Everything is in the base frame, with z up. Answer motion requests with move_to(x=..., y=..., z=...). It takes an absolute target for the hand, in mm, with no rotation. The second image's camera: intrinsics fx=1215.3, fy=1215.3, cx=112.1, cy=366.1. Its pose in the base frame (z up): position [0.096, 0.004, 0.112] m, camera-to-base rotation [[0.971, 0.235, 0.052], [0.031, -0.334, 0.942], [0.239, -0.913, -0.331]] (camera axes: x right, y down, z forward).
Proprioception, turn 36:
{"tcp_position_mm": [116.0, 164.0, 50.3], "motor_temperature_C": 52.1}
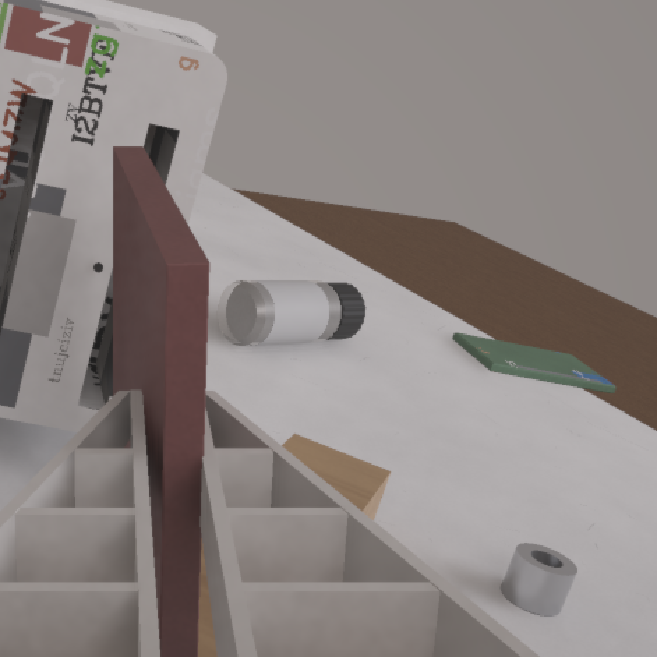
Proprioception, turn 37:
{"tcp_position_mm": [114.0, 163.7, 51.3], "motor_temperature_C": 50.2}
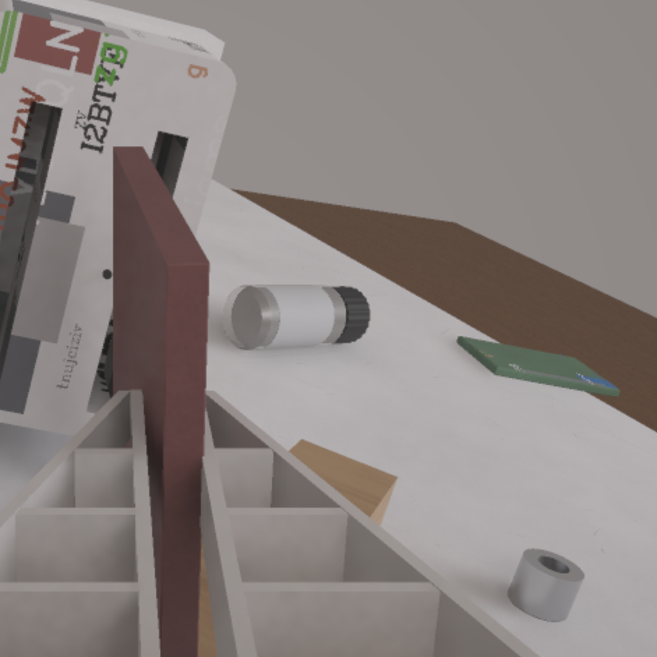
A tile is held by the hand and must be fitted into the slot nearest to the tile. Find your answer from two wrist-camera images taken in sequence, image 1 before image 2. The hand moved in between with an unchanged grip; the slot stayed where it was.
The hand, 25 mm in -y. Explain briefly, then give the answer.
Now at [114.0, 163.7, 51.3]
Move by [0.0, -25.0, 0.0]
x: 114.0 + 0.0 = 114.0
y: 163.7 - 25.0 = 138.7
z: 51.3 + 0.0 = 51.3
So: move_to(x=114.0, y=138.7, z=51.3)
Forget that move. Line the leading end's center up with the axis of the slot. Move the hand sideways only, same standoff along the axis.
move_to(x=119.6, y=164.4, z=49.0)
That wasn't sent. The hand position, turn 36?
[116.0, 164.0, 50.3]
